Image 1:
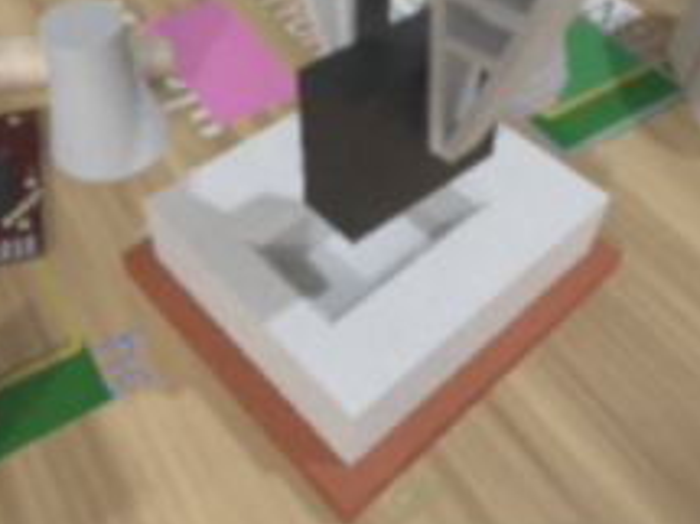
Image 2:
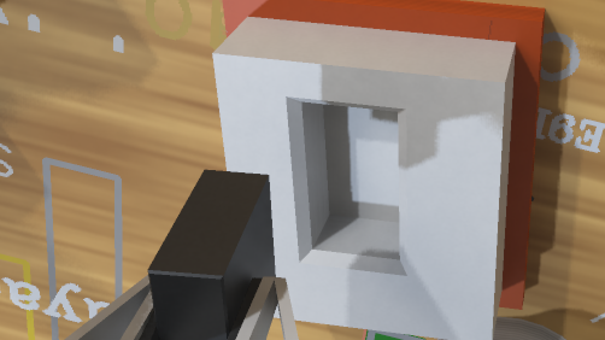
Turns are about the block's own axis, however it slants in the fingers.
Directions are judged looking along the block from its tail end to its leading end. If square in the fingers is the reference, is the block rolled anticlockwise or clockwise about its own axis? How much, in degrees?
3° clockwise

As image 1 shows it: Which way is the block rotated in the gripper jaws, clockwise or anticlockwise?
clockwise

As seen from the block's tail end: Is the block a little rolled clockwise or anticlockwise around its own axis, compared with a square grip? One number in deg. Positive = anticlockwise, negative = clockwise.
-3

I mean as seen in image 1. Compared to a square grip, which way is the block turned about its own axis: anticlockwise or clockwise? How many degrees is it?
3° clockwise

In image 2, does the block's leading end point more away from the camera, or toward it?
away
